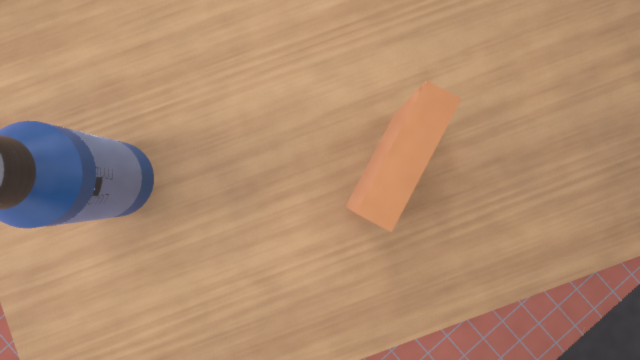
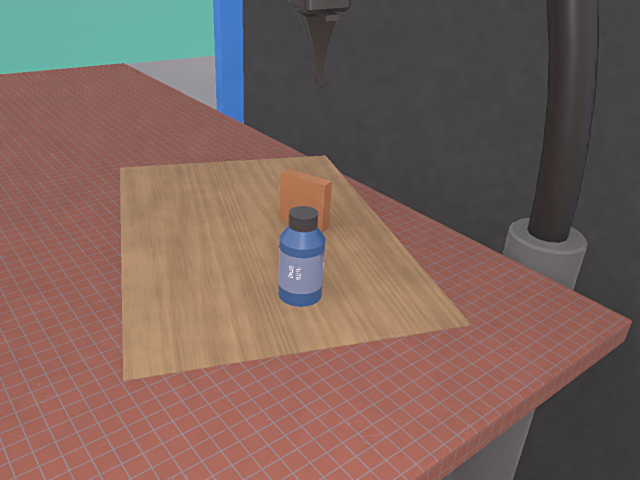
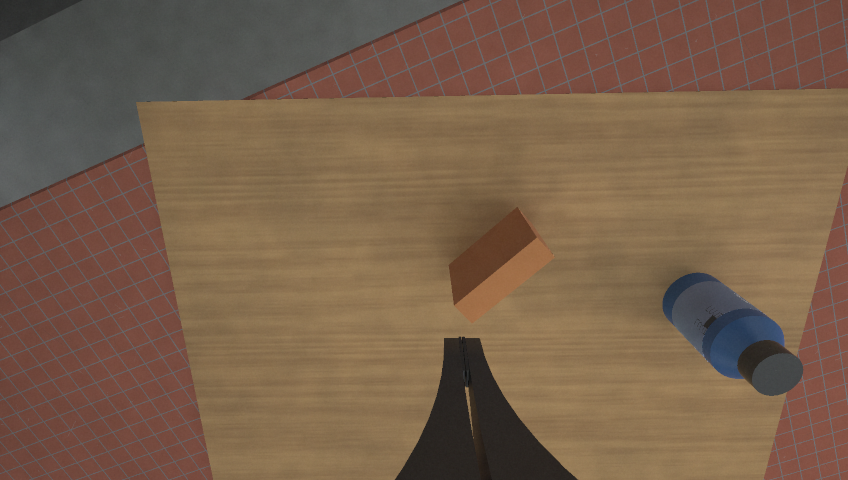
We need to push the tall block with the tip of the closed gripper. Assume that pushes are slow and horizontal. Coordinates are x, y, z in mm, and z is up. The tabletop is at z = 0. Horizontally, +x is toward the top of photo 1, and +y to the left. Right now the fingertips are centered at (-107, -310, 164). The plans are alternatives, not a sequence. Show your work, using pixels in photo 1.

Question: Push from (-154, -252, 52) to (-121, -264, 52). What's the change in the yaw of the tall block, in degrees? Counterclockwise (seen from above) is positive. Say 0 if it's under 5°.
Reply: Center of mass: (393, 161)
Path: (356, 281) to (384, 207)
The line of the push goes through the center of mass.
That leaves almost no lever to turn it.
Answer: 0

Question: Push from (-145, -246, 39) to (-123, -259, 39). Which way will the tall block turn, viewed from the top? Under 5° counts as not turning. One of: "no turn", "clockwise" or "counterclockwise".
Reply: Center of mass: (393, 161)
Path: (342, 255) to (368, 210)
The line of the push goes through the center of mass.
That leaves almost no lever to turn it.
Answer: no turn

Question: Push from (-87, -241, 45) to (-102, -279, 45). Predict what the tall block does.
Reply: Center of mass: (393, 161)
Path: (331, 132) to (413, 165)
The push is 45 mm up, and the edge of the base is 10 mm past the center of mass.
Tipping takes table friction over about 0.2, and most tables have more.
Answer: It starts to tip over.

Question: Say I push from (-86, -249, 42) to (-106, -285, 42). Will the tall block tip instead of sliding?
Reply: Center of mass: (393, 161)
Path: (347, 133) to (424, 174)
The push is 42 mm up, and the edge of the base is 8 mm past the center of mass.
Tipping takes table friction over about 0.2, and most tables have more.
Answer: Yes

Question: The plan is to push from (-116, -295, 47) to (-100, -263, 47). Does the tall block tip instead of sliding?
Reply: Center of mass: (393, 161)
Path: (448, 194) to (380, 160)
The push is 47 mm up, and the edge of the base is 9 mm past the center of mass.
Tipping takes table friction over about 0.2, and most tables have more.
Answer: Yes
